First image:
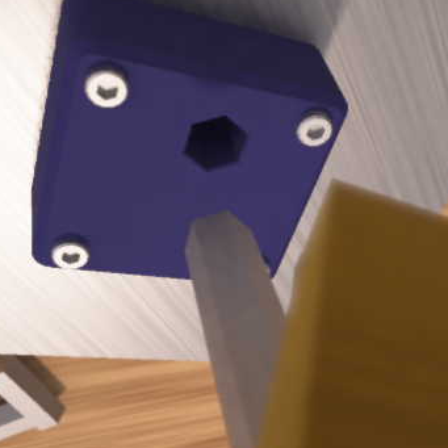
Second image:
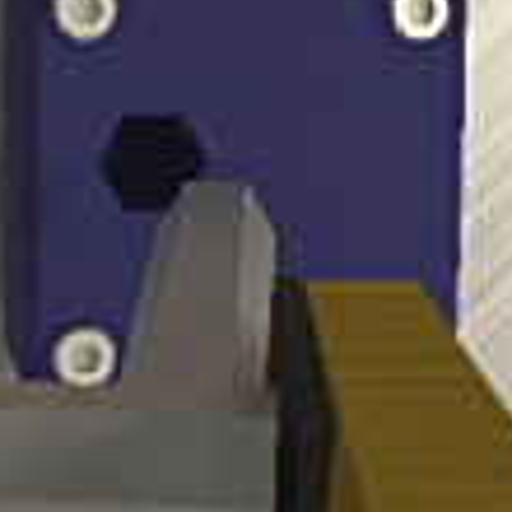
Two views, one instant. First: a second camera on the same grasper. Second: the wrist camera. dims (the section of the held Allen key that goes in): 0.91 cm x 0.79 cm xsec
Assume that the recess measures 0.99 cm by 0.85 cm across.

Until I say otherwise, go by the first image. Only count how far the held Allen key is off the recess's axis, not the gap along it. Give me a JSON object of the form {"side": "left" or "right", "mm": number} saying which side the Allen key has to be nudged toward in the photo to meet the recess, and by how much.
{"side": "right", "mm": 3}
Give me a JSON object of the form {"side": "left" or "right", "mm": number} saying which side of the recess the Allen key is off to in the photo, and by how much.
{"side": "left", "mm": 3}
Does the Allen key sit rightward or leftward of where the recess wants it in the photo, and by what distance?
Leftward, 3 mm
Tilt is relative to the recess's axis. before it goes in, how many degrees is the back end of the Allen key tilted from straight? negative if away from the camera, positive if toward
+13°
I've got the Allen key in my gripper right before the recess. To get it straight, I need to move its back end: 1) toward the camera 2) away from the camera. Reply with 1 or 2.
2
